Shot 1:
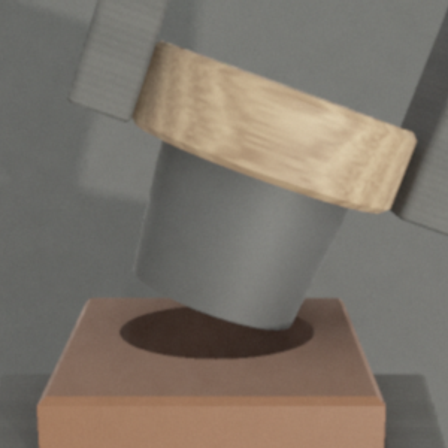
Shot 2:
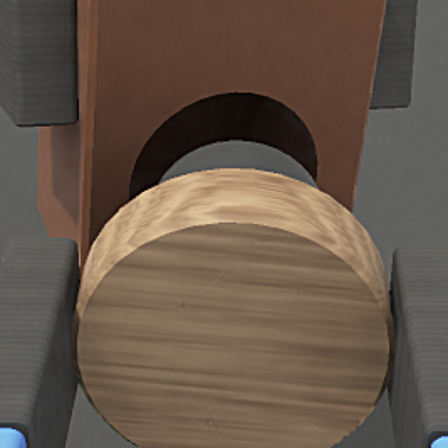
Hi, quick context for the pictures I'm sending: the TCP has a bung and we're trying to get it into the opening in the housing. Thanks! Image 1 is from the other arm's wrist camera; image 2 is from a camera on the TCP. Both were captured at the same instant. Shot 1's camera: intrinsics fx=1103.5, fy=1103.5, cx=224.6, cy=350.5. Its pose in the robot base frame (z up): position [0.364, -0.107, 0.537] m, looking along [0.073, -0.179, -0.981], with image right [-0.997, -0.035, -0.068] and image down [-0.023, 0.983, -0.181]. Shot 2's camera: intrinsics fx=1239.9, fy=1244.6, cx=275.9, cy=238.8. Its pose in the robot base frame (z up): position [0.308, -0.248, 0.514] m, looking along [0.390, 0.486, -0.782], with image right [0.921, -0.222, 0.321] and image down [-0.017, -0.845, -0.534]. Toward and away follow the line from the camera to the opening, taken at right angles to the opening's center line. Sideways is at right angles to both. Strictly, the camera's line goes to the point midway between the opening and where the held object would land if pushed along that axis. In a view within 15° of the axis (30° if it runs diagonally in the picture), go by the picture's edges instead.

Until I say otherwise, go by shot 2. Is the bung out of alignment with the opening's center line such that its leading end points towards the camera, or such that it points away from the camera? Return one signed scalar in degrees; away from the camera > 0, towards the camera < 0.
10
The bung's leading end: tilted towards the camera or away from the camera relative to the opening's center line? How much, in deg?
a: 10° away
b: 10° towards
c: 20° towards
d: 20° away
a
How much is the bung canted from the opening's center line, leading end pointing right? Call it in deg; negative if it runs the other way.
17
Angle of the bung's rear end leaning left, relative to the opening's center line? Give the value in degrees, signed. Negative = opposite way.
17
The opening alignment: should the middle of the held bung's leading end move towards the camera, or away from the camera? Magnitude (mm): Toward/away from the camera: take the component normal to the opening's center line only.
towards, 3.5 mm
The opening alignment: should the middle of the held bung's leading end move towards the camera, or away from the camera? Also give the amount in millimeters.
towards, 3.5 mm
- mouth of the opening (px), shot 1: (217, 330)
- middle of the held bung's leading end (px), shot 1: (212, 296)
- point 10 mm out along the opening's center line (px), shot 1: (217, 270)
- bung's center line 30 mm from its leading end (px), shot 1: (275, 120)
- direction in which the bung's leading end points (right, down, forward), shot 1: [-0.33, 0.91, 0.25]
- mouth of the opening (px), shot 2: (225, 183)
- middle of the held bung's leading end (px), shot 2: (237, 218)
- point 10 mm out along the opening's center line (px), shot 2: (245, 214)
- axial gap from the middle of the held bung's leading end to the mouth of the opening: 4.7 mm
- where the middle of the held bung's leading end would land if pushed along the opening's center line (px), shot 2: (228, 203)
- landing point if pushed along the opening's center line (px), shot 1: (212, 323)
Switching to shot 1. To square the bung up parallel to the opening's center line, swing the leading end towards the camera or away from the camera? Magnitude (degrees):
away, 2°
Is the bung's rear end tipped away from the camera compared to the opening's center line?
yes
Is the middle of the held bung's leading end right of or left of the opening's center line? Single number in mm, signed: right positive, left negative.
-0.8
